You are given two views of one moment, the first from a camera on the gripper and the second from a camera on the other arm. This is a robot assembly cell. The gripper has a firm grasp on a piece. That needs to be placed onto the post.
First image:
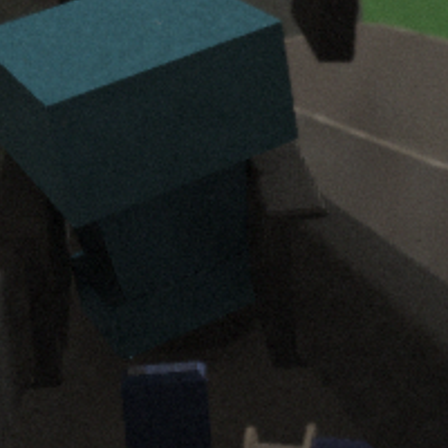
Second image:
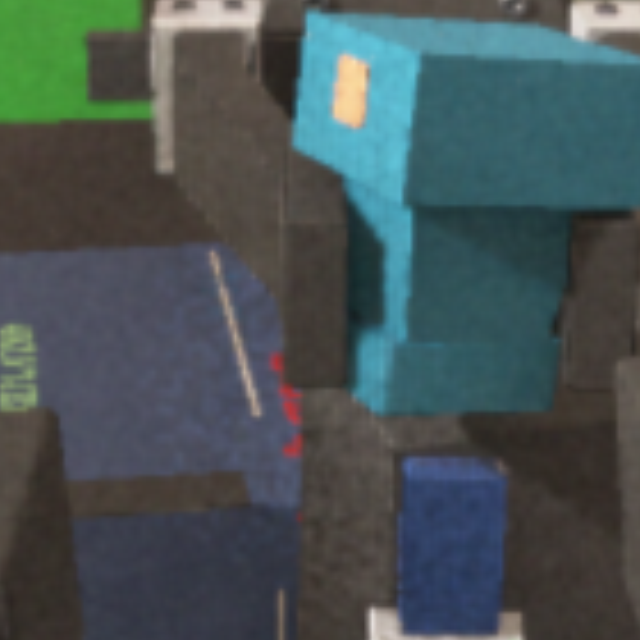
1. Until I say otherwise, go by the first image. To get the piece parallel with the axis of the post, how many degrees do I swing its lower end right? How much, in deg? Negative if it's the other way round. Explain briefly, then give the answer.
Lower end at (173, 301)
30 mm back along its center line: (137, 124)
If it were straight, that would be at (157, 110)
The difference has a component of 21.1 px left
At about 7.06 px/mm, that's 21.1 / 7.06 = 3.0 mm
Its top leans asin(3.0 / 30) = 6° that way, so its lower end points right
Answer: -6
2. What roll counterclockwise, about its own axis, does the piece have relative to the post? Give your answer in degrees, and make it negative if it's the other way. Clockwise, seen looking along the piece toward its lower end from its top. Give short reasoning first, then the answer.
Across its lower end, its midline runs from (99, 334) to (243, 270)
Matched to the post, that would run from (93, 315) to (253, 287)
So it's rolled about 23° counterclockwise
Answer: +23
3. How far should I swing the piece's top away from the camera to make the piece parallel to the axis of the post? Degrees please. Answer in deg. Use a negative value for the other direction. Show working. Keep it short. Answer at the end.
If it were straight, the piece would be seen about 63° from end-on
It's seen about 55° from end-on
Its top leans 63 - 55 = 8° toward the camera, so its lower end points away from the camera
Answer: +8
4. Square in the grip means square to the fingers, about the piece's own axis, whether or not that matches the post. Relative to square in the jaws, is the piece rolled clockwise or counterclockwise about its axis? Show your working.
Across its lower end, its midline runs from (99, 334) to (243, 270)
Square in the fingers, that would run from (93, 315) to (253, 288)
So it's rolled about 23° counterclockwise
Answer: Counterclockwise
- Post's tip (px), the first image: (162, 368)
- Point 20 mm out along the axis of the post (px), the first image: (151, 245)
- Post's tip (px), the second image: (454, 461)
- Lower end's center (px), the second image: (438, 393)
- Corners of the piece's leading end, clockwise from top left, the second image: (323, 375), (492, 371), (555, 412), (378, 417)
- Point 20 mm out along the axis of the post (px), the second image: (460, 317)
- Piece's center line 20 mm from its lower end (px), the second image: (458, 237)
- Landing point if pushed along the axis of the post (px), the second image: (435, 466)
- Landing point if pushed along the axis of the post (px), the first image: (178, 363)
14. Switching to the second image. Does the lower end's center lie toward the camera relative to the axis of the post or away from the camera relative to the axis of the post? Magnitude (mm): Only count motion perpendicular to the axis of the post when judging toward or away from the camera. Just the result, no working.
Toward, 1.4 mm
